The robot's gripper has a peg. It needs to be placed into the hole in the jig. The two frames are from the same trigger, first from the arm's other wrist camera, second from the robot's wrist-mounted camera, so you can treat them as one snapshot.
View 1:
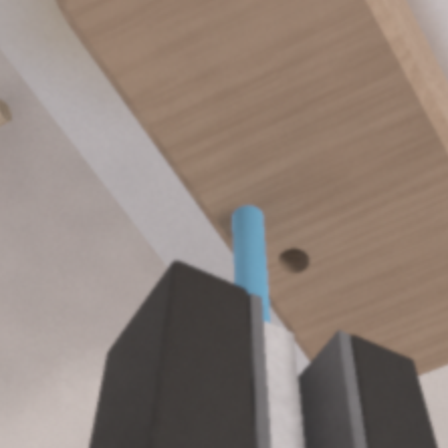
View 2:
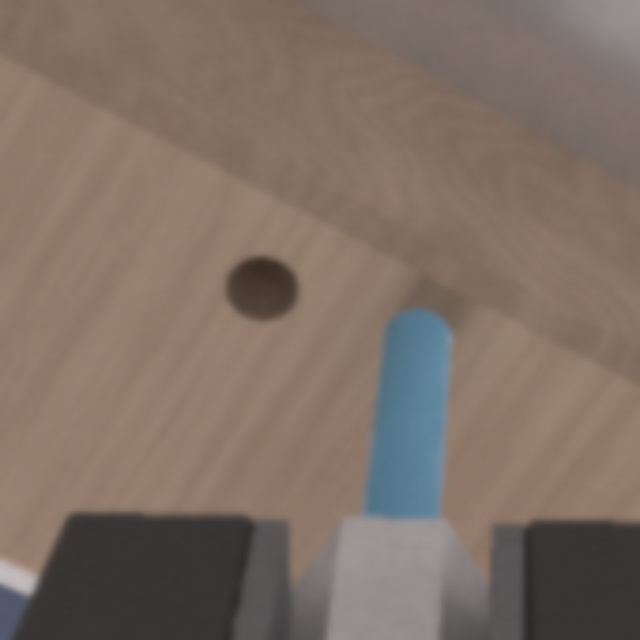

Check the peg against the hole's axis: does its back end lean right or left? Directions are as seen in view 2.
left
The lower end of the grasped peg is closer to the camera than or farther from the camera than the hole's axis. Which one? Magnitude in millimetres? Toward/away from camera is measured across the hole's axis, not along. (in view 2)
farther, 2.5 mm
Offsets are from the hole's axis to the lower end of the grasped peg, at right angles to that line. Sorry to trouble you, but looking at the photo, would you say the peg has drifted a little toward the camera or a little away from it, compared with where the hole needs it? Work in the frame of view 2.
away
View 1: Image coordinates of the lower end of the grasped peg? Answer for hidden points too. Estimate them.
(247, 217)
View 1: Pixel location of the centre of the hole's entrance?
(293, 261)
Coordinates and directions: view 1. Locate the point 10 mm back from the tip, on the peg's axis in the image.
(250, 266)
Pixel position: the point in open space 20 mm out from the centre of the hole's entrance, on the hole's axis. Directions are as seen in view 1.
(298, 363)
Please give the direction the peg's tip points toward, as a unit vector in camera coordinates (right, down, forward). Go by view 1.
[-0.05, -0.58, 0.81]
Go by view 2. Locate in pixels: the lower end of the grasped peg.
(417, 338)
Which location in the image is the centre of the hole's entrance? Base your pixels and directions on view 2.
(262, 289)
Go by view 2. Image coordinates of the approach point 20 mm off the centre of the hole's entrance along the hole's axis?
(233, 477)
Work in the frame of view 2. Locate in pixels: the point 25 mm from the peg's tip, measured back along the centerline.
(393, 591)
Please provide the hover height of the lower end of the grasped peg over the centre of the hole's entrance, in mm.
0.2 mm
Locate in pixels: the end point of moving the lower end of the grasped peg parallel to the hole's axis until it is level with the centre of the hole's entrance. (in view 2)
(417, 336)
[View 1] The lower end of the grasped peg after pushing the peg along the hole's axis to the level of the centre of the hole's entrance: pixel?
(247, 216)
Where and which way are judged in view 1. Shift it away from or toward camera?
Away
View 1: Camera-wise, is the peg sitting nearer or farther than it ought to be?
nearer
